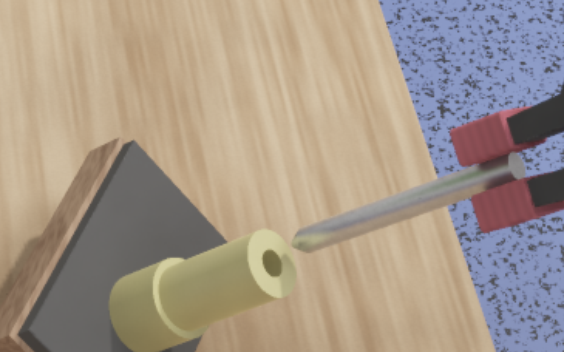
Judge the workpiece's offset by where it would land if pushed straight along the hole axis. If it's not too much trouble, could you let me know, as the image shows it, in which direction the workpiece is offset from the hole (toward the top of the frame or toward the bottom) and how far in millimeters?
Toward the top of the frame, 2.5 mm
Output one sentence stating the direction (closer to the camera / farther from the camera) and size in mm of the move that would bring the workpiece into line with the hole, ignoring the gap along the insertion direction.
Move it 6.8 mm closer to the camera.
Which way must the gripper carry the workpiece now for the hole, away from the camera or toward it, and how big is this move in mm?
Toward the camera, 6.8 mm.
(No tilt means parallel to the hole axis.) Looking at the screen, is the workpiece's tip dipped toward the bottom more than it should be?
No
